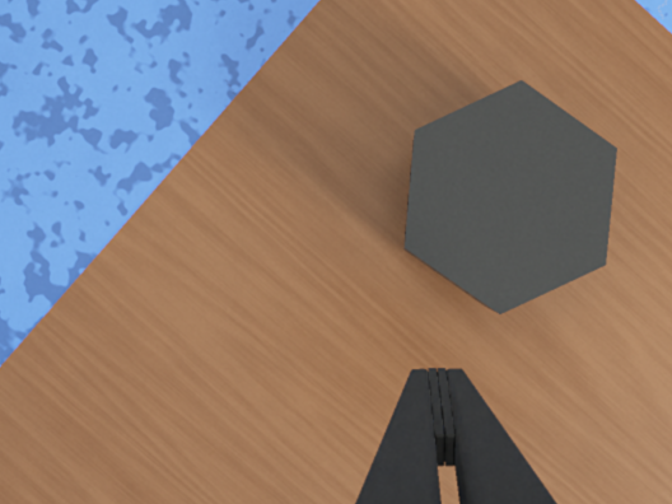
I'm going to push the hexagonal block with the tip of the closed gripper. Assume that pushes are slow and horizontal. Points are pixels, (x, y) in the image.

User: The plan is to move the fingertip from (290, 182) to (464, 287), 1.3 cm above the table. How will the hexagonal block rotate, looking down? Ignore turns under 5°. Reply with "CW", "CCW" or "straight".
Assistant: CCW
